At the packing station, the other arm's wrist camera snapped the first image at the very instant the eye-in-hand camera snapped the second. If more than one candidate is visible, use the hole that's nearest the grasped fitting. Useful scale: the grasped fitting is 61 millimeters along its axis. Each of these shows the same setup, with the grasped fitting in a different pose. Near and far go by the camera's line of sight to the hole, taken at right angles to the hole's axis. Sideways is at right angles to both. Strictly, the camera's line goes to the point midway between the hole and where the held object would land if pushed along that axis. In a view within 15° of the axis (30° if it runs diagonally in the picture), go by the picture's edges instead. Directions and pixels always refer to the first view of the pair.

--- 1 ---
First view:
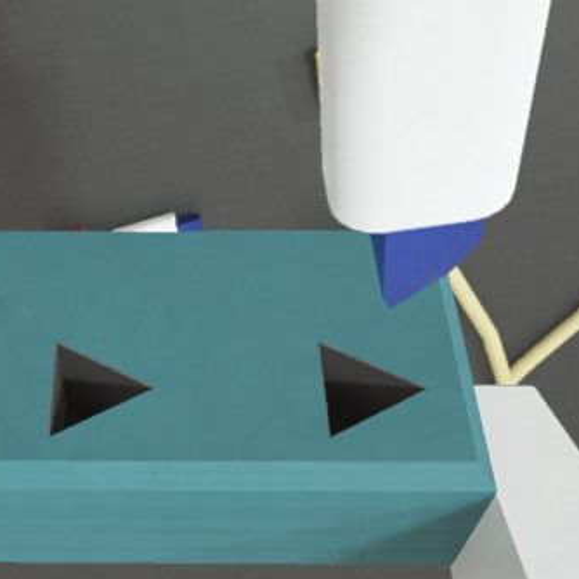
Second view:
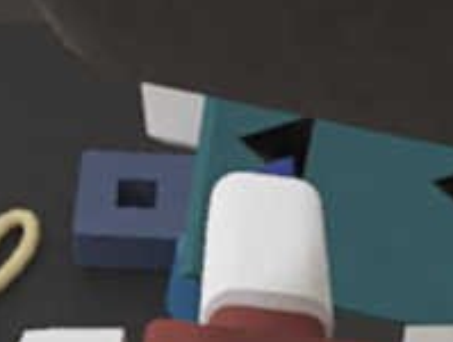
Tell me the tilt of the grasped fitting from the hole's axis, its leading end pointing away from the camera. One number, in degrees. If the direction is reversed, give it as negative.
+4
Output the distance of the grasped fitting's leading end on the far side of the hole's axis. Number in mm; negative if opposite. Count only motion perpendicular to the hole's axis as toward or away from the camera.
-3
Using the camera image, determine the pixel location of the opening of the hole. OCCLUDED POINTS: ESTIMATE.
[358, 388]
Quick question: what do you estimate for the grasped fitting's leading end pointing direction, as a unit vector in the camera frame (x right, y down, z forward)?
[0.19, 0.54, 0.82]

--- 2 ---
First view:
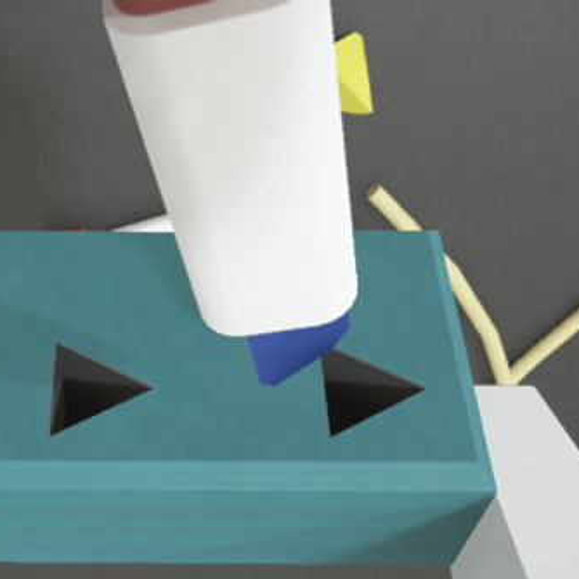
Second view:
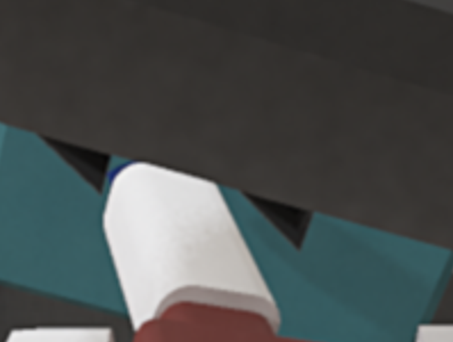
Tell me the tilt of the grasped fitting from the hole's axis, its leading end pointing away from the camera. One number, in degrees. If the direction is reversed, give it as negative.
+6
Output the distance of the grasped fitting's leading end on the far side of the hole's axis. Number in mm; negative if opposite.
-4
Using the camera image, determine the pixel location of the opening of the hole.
[358, 388]
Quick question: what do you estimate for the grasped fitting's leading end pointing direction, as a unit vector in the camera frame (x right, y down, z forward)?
[0.26, 0.51, 0.82]

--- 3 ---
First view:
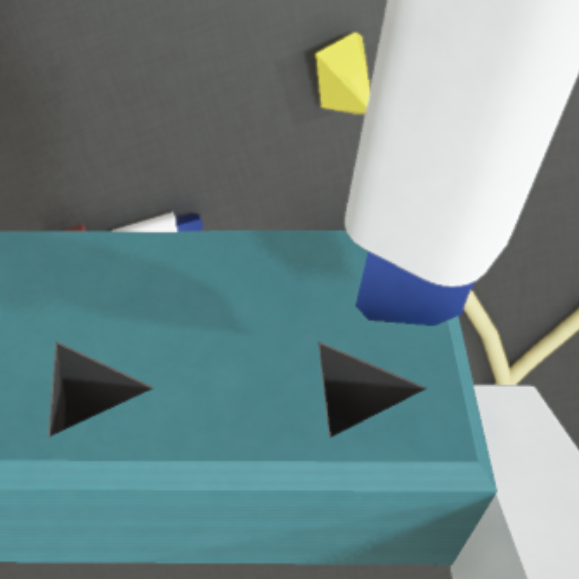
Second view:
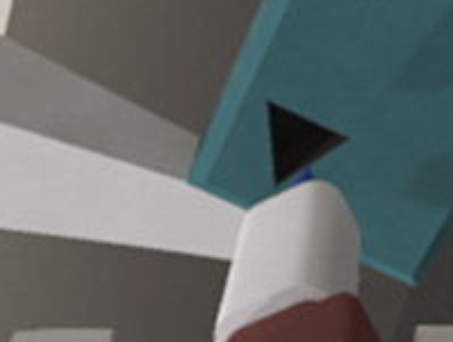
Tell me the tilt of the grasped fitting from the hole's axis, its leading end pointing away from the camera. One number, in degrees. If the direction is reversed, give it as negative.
+2
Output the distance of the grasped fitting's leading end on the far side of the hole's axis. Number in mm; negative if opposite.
+3
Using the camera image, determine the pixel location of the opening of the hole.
[358, 388]
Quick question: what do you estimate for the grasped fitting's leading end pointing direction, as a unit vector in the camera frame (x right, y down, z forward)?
[0.05, 0.52, 0.85]
